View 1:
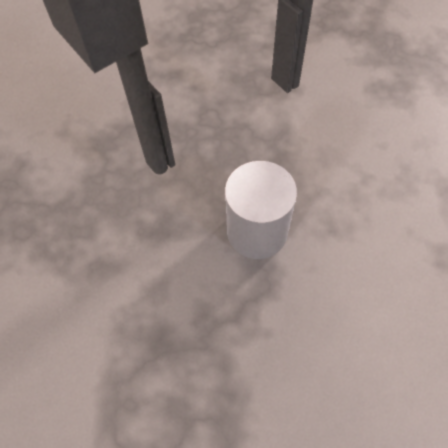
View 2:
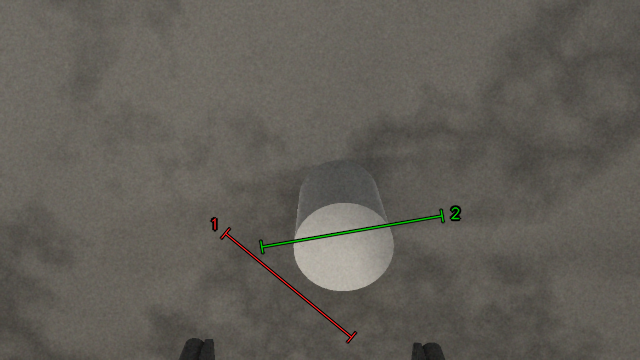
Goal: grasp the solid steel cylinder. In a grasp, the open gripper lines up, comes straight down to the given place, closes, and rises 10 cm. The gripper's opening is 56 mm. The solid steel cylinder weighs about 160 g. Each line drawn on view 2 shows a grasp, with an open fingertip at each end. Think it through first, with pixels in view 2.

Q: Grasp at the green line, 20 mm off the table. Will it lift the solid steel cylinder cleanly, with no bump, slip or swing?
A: Open fingertips: (261, 246) and (442, 215)
Way in: clear.
The fingers overlap it by 16 mm from their tips.
Width at the pads: 26 mm
Once gripped, the pads press on it head-on.
Weight: about 160 g
Center of mass: (340, 220), 4 mm horizontally from the middle of where it's gripped
The pads can hold that.
Answer: Yes.
